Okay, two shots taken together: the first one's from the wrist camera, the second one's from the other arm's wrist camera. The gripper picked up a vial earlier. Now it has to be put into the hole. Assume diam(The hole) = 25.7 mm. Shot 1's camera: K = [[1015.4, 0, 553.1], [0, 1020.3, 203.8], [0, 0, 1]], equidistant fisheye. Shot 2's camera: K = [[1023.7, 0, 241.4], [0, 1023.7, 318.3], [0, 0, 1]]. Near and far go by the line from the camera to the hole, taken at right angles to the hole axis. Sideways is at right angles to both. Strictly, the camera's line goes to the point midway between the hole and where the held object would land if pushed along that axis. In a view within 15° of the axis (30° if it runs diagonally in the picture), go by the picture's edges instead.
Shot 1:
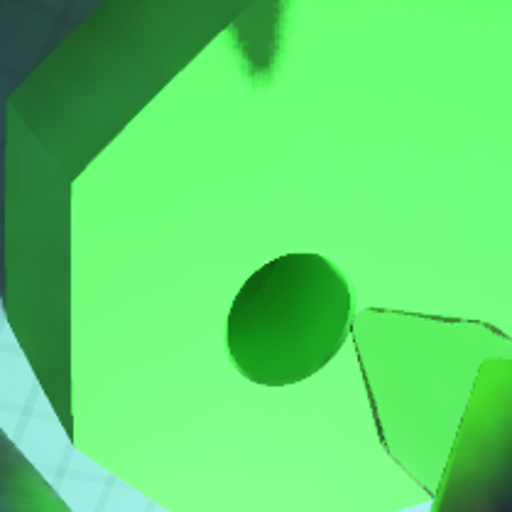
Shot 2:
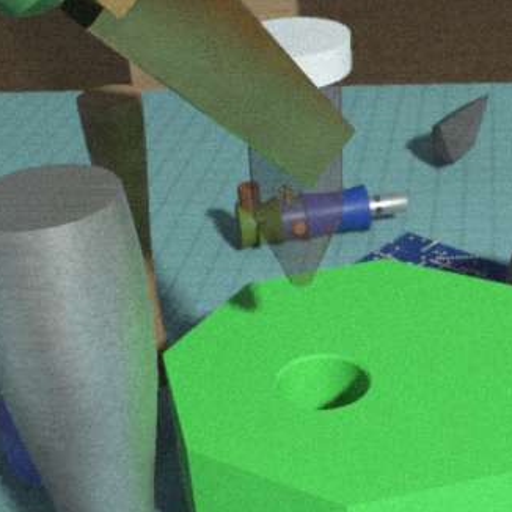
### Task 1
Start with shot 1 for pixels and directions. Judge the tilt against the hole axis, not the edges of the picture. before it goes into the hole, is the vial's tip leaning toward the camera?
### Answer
yes
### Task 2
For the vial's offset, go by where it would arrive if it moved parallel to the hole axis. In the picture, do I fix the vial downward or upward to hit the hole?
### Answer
Fix it downward in the picture.
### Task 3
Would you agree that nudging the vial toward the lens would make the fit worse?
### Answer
Yes
